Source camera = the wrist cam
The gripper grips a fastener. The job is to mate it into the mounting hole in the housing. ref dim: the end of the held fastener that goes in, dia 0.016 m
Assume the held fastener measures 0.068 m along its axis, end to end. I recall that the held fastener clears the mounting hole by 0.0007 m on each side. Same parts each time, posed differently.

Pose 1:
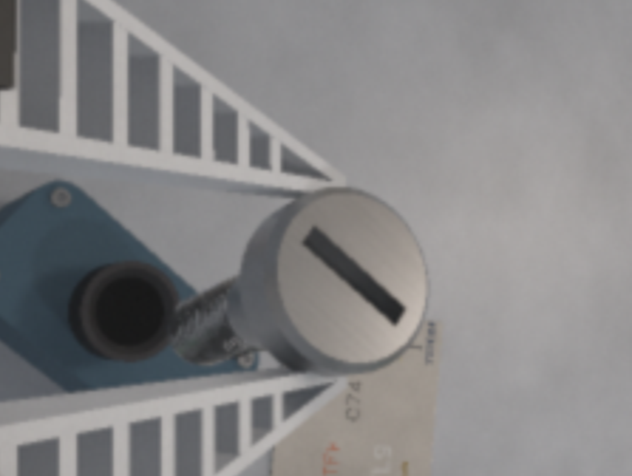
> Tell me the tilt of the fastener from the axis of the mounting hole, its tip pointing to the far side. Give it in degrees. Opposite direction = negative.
+1
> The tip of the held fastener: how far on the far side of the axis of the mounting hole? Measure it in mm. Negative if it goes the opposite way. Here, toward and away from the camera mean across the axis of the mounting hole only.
+5.5
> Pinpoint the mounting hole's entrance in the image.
[132, 311]
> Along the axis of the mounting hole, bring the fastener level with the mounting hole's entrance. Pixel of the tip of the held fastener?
[154, 329]

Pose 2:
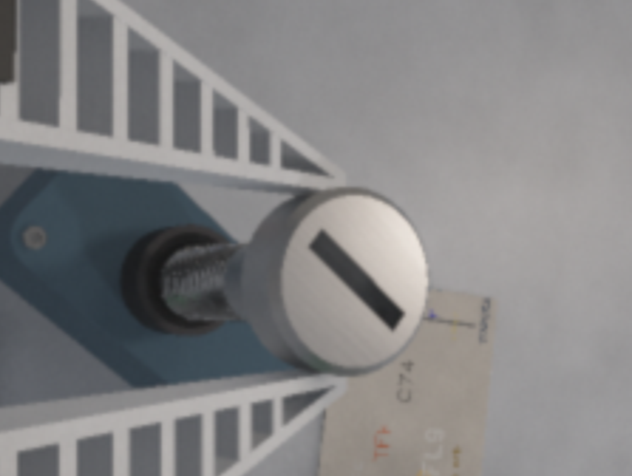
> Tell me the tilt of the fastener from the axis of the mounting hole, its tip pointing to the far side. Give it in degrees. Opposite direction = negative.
0
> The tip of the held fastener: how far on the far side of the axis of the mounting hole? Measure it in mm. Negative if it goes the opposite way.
-0.3
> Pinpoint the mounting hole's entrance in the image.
[192, 280]
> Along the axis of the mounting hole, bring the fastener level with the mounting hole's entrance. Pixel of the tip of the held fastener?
[191, 282]

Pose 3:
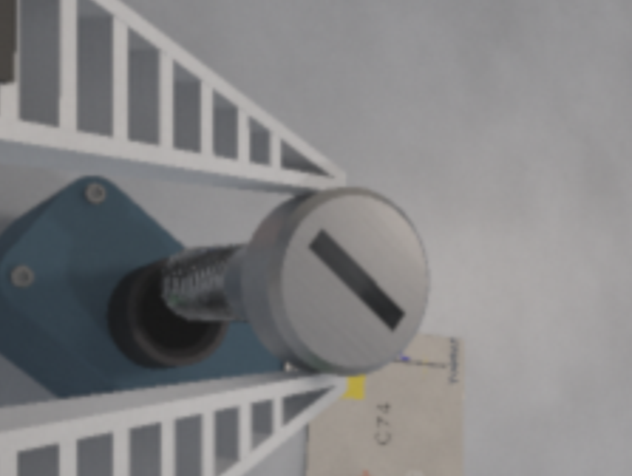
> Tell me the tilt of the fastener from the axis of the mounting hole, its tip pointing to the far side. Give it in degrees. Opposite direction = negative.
+6
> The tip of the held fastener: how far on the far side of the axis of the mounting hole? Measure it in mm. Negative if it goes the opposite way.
+1.6
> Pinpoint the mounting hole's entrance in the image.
[180, 310]
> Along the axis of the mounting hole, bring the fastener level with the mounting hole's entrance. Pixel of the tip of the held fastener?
[180, 286]

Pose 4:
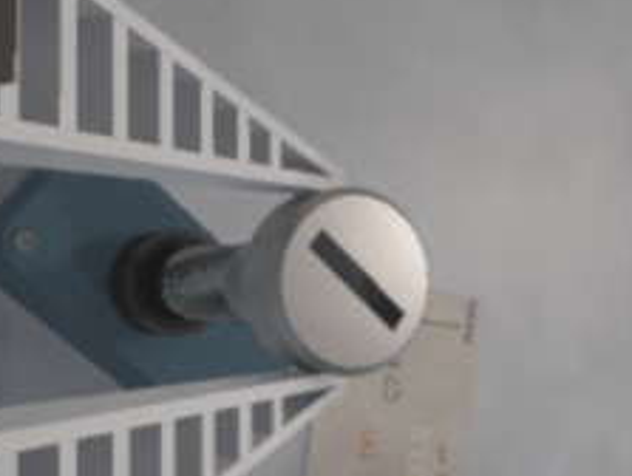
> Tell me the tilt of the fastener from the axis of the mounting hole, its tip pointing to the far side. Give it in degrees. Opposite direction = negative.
0
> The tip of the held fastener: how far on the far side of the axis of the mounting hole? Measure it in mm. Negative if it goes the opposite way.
0.0
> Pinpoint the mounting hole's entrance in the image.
[178, 283]
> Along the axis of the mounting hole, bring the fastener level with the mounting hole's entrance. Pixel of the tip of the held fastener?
[178, 283]

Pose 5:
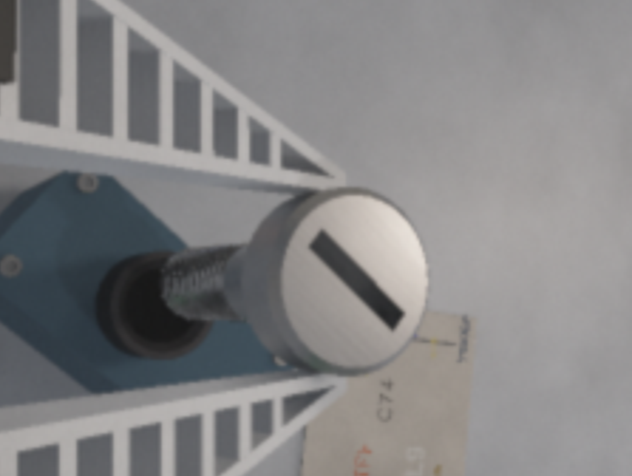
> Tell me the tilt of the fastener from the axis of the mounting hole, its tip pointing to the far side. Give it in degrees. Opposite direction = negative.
0
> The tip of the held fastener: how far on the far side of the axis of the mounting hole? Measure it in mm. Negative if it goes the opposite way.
+3.0
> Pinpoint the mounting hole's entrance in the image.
[165, 305]
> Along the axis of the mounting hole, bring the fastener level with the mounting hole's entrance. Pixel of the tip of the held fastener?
[177, 284]

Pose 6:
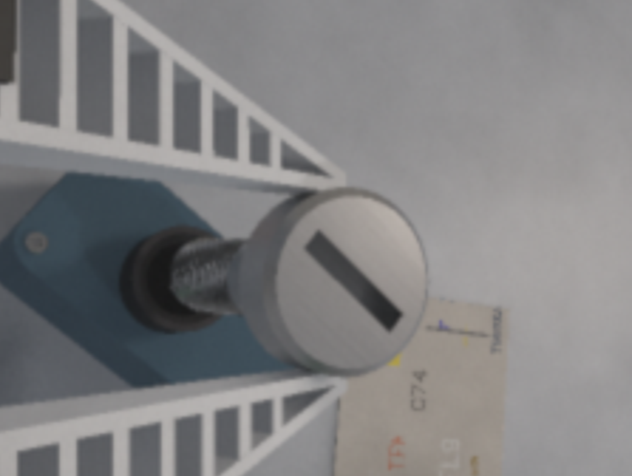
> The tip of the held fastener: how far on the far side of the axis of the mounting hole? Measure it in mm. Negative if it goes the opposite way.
+0.2
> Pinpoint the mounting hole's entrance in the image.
[186, 278]
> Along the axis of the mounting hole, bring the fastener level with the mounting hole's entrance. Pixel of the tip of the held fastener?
[187, 279]
